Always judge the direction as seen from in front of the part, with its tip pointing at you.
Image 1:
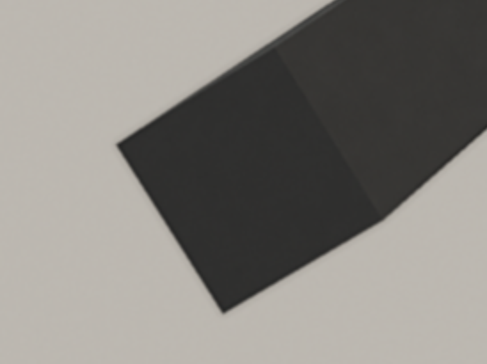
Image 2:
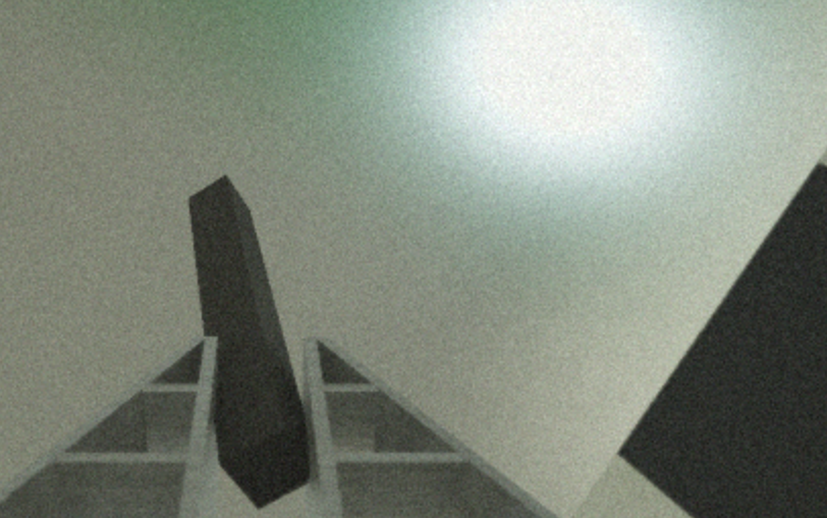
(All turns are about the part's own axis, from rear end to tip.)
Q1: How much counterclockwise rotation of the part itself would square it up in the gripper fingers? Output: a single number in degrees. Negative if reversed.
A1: +31.1
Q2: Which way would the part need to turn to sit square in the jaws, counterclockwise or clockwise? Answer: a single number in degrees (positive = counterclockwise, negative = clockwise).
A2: +31.1
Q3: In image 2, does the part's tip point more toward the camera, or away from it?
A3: Away
